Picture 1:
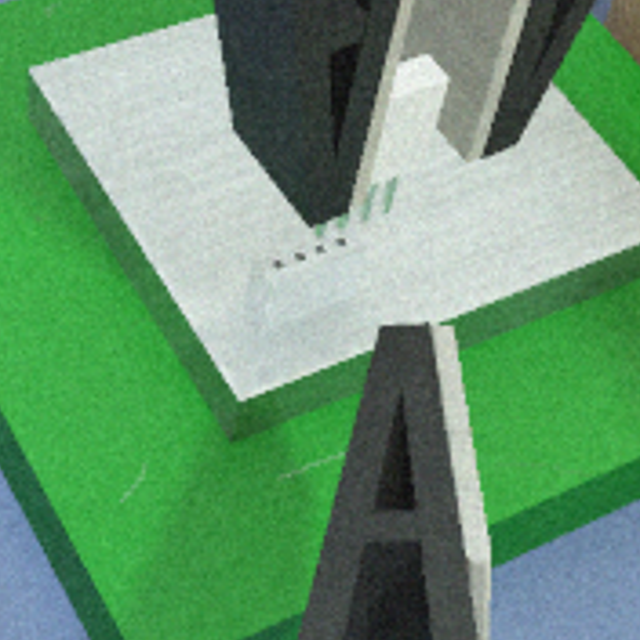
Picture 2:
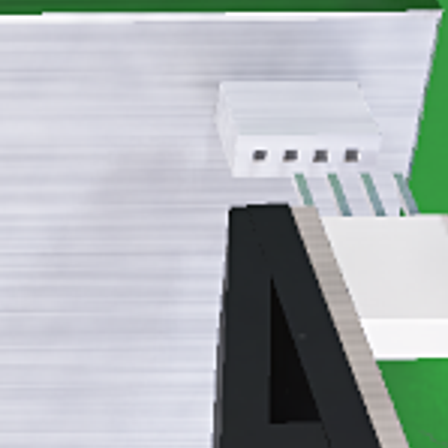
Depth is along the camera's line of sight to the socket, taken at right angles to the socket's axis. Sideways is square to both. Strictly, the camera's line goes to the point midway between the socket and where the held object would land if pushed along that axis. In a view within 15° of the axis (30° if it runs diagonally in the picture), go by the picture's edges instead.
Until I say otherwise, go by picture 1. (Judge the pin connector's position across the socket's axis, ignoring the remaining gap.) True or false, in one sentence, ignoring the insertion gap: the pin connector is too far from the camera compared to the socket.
False, it is not too far from the camera.

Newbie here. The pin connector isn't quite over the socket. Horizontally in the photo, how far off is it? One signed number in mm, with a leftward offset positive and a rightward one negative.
-3 mm
